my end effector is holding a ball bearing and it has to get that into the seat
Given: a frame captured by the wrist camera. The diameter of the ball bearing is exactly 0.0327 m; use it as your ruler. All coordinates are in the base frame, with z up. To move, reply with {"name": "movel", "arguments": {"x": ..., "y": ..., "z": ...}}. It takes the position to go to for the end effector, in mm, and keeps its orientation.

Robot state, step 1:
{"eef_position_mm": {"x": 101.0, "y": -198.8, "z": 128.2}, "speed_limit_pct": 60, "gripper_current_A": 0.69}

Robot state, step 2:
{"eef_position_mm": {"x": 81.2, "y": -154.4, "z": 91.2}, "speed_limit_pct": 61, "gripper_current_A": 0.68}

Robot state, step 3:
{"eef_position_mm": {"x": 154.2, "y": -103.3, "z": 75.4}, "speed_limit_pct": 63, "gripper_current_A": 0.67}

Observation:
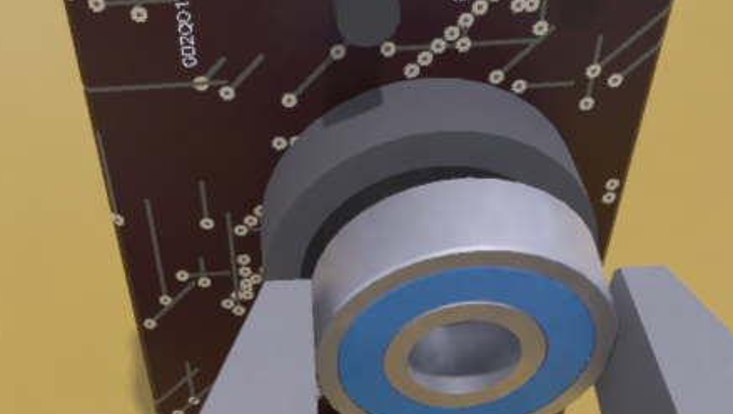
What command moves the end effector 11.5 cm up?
{"name": "movel", "arguments": {"x": 154.2, "y": -103.3, "z": 190.4}}
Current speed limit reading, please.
63%
